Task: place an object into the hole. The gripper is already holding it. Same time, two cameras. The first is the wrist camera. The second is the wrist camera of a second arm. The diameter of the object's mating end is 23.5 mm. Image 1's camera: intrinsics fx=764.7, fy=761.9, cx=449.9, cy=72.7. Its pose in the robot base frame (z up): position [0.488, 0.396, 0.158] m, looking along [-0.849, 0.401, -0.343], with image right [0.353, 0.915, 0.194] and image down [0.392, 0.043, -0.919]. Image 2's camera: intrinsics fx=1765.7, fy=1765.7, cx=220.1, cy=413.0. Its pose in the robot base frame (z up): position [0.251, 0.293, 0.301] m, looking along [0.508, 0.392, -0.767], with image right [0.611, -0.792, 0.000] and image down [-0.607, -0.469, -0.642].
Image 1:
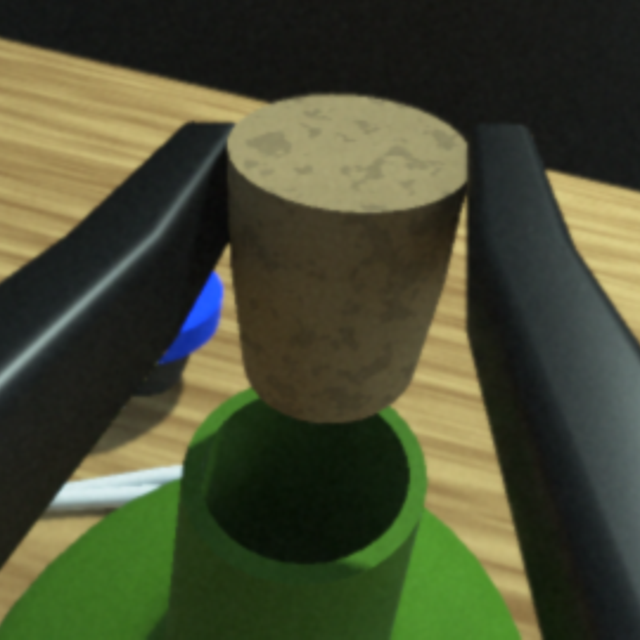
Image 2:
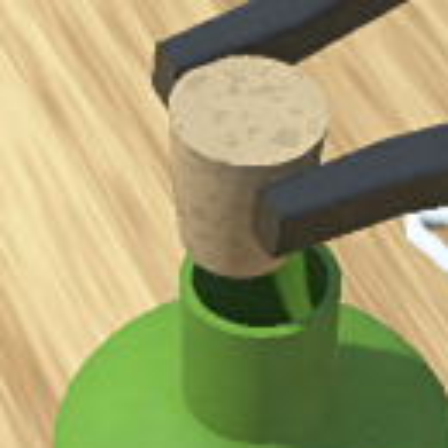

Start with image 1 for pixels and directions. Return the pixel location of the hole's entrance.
[308, 465]
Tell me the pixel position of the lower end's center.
[331, 354]
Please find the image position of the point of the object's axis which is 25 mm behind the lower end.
[350, 167]
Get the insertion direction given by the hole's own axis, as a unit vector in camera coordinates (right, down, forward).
[-0.19, 0.92, 0.34]
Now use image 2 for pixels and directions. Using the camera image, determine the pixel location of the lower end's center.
[238, 233]
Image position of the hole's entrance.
[260, 277]
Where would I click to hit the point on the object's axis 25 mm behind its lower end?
[247, 121]
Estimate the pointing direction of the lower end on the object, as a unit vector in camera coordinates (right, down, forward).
[-0.05, 0.61, 0.79]
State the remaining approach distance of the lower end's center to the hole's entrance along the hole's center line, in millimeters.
12.5 mm
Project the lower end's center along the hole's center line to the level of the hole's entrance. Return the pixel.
[237, 285]
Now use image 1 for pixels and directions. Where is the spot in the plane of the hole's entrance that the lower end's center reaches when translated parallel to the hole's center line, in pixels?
[316, 435]
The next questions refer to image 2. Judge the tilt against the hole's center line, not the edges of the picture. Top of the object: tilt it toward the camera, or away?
Away
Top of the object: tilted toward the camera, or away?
Toward
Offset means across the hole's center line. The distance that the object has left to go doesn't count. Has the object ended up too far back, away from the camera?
No
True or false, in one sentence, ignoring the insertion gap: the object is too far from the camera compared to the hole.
False, it is not too far from the camera.
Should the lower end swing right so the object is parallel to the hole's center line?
yes
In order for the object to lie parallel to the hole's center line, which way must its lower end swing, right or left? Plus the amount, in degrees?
right, 2.8°
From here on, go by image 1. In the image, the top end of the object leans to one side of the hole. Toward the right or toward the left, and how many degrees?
Toward the left, 3.2°
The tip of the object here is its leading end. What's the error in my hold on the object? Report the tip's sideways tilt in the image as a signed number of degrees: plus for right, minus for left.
3.2°
